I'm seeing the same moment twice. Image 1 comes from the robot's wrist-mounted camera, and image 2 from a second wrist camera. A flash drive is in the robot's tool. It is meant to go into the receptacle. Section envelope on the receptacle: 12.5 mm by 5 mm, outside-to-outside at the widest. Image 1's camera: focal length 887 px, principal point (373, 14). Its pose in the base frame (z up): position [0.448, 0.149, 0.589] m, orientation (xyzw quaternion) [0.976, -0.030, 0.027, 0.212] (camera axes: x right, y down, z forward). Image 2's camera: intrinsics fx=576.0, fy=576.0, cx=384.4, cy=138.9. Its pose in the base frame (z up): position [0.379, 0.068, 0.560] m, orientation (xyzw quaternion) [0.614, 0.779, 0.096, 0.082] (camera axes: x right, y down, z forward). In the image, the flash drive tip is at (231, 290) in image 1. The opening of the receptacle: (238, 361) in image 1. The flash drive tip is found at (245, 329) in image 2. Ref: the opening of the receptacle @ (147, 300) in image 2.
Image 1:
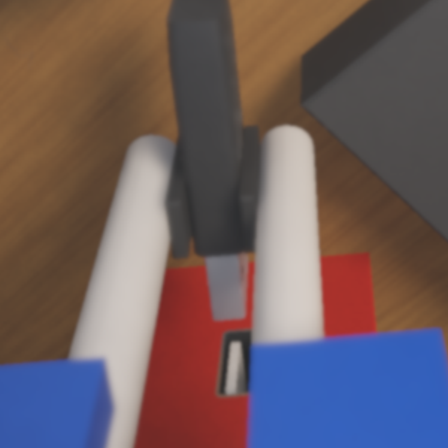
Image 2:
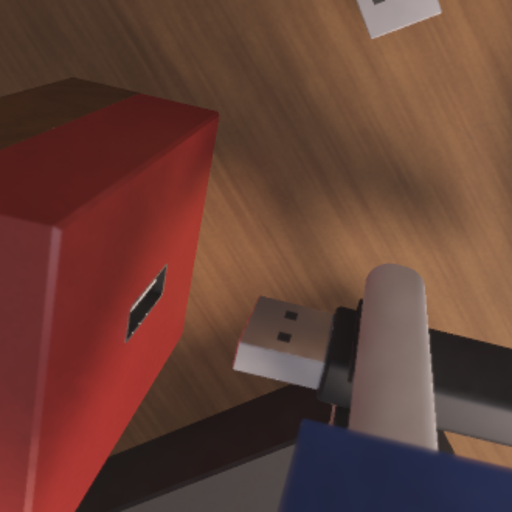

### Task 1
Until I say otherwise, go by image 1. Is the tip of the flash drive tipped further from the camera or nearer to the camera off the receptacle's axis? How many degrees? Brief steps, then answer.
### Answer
Tip at (231, 290)
30 mm back along its center line: (211, 115)
If it were straight, that would be at (205, 114)
The difference has a component of 1.5 px nearer to the camera
At about 3.77 px/mm, that's 1.5 / 3.77 = 0.4 mm
Its rear end leans asin(0.4 / 30) = 1° that way, so its tip points further from the camera
So: further, 1°
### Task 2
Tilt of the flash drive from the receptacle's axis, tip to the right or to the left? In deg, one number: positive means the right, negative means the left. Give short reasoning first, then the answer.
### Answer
Tip at (231, 290)
30 mm back along its center line: (211, 115)
If it were straight, that would be at (205, 114)
The difference has a component of 5.3 px to the right
At about 7.71 px/mm, that's 5.3 / 7.71 = 0.7 mm
Its rear end leans asin(0.7 / 30) = 1° that way, so its tip points to the left
So: -1
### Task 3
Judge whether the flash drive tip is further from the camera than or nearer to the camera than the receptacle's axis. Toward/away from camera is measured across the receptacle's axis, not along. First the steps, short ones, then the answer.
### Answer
Image 1: tip at (231, 290), receptacle at (238, 361)
Image 2: tip at (245, 329), receptacle at (147, 300)
Let g be the gap along the axis, d the offset away from image 1's camera, and s the offset to the right in image 1
s ≈ 0.5 mm
In image 1 it looks 9.7 mm out along the axis: 0.71 g + 0.7 d = 9.7
In image 2 it looks 14.1 mm out along the axis: 0.97 g + 0.18 d + 0.18 s = 14.1
Solving: g = 14.6 mm, d = -1.0 mm
So: nearer
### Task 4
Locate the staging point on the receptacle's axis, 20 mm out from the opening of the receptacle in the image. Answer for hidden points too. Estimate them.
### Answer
(223, 258)
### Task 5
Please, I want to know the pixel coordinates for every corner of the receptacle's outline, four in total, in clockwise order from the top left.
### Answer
(225, 332), (256, 330), (252, 392), (218, 395)
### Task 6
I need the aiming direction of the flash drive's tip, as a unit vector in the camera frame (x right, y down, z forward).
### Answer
[0.02, 0.91, 0.42]
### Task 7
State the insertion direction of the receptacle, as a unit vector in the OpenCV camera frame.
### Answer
[0.05, 0.91, 0.42]
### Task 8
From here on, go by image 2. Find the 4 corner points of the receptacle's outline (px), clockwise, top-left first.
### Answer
(166, 265), (161, 293), (126, 340), (130, 308)
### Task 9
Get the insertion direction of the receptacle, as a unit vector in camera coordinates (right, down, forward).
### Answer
[-0.97, -0.23, -0.05]
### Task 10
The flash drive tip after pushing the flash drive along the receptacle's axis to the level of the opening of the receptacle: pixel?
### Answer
(144, 307)
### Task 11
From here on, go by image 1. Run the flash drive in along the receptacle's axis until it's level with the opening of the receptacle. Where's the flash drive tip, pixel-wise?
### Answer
(242, 365)
